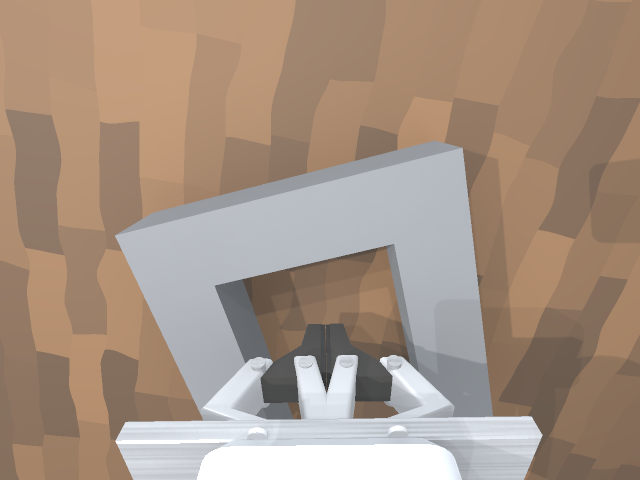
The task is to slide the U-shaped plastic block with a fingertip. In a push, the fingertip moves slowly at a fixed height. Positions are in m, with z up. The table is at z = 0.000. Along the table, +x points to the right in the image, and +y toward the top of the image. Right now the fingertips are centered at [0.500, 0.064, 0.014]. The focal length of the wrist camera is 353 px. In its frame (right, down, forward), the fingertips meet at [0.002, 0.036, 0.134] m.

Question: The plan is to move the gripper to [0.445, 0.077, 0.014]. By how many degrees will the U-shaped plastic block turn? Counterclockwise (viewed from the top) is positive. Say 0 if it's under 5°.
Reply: -20

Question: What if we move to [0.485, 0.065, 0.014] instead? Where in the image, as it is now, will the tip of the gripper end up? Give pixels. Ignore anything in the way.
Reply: [284, 332]

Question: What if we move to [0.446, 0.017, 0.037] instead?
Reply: [176, 479]
